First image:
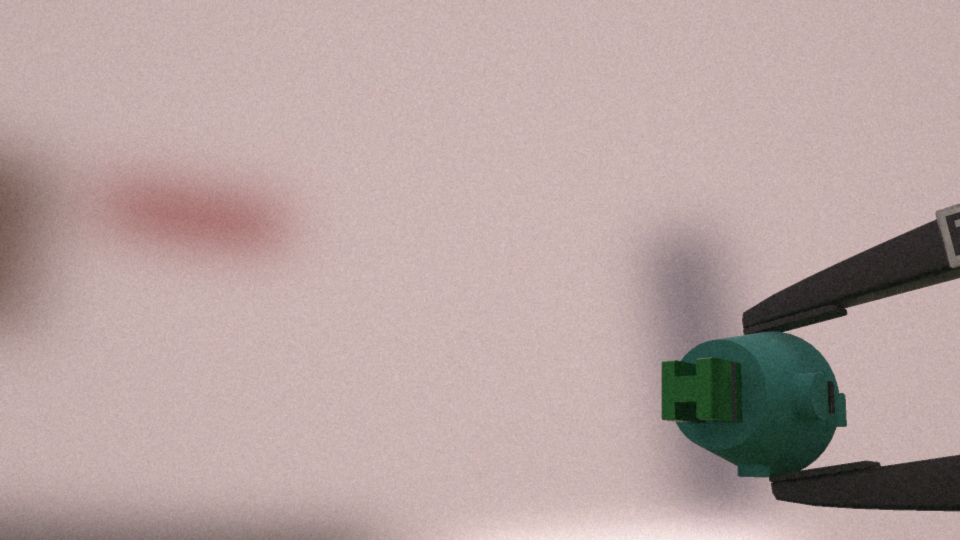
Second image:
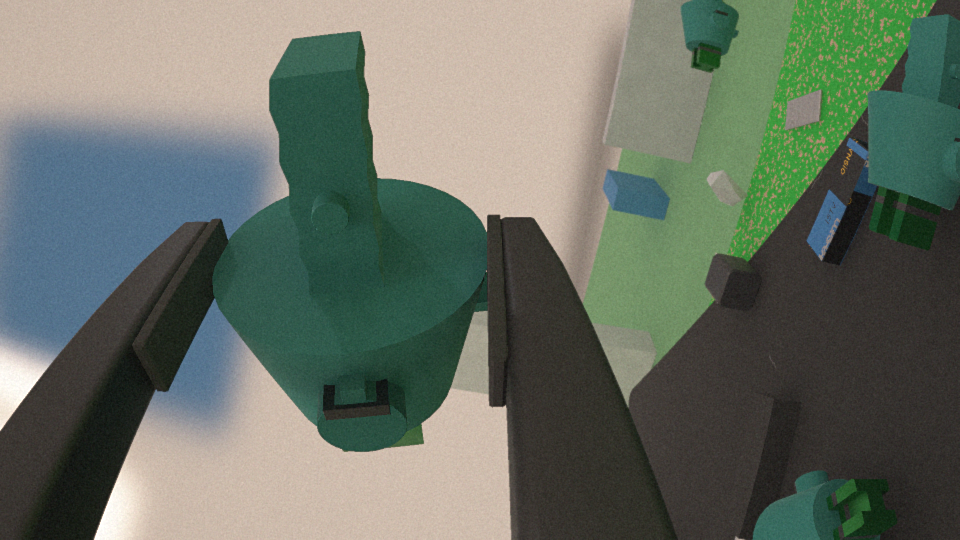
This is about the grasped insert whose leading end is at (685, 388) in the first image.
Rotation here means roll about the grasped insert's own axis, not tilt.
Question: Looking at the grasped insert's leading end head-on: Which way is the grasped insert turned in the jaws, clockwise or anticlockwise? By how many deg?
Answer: 9 degrees clockwise

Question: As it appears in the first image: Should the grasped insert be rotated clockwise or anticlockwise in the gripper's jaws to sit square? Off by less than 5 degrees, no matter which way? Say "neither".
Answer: Anticlockwise

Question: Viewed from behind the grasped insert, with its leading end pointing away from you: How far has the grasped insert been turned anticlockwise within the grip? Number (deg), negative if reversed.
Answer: 9
